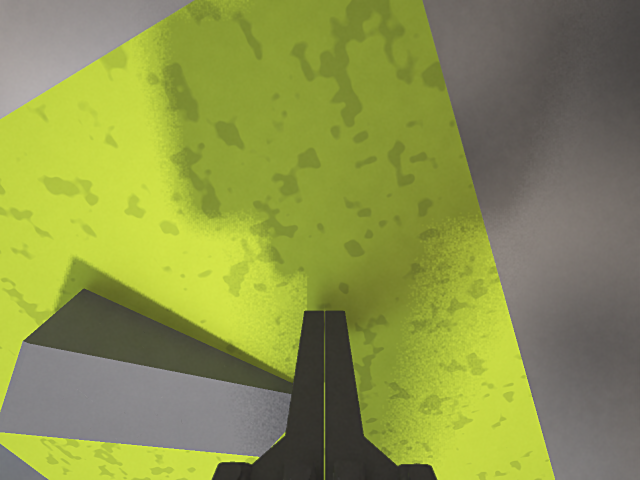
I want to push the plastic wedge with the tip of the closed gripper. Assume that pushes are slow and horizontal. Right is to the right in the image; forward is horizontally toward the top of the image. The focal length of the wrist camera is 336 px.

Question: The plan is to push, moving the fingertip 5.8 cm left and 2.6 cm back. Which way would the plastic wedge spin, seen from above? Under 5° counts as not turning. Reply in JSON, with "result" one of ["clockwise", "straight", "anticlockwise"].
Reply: {"result": "clockwise"}
